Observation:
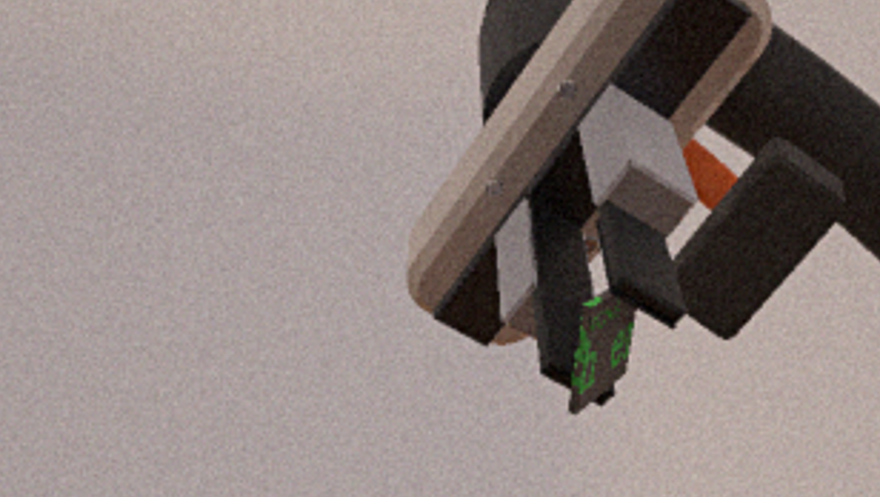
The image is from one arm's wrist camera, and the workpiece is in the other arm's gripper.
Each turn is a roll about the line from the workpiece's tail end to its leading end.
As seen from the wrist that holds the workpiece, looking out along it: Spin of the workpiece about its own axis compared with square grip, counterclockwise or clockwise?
Clockwise
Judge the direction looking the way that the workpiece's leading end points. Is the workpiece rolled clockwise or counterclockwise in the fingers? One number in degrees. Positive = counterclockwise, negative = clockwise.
-30
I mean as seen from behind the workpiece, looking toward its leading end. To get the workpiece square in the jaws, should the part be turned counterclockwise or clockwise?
Counterclockwise
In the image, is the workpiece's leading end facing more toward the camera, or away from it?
Toward
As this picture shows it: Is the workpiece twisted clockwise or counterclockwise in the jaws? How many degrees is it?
Counterclockwise, 30°
